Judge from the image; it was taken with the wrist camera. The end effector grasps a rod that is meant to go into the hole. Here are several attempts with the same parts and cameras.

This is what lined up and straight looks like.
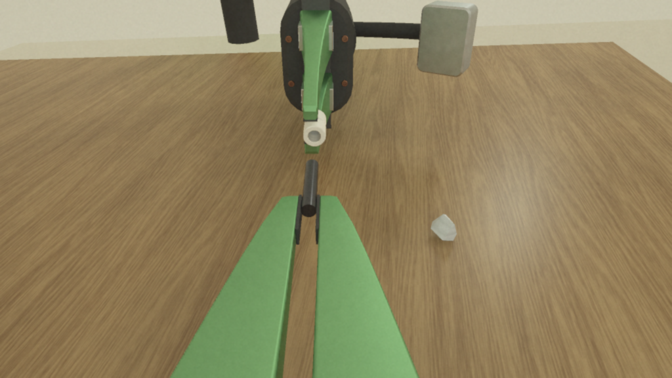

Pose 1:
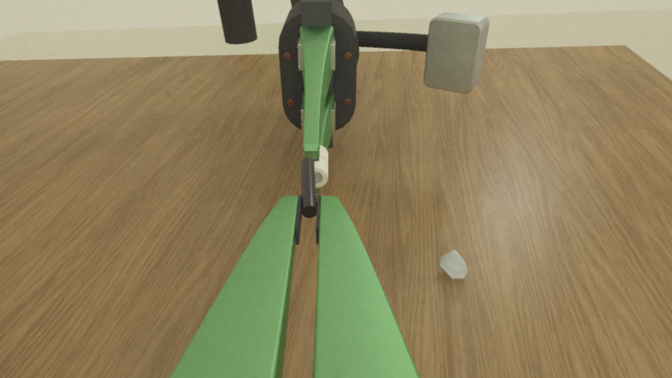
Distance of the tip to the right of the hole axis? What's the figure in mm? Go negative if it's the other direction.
-4
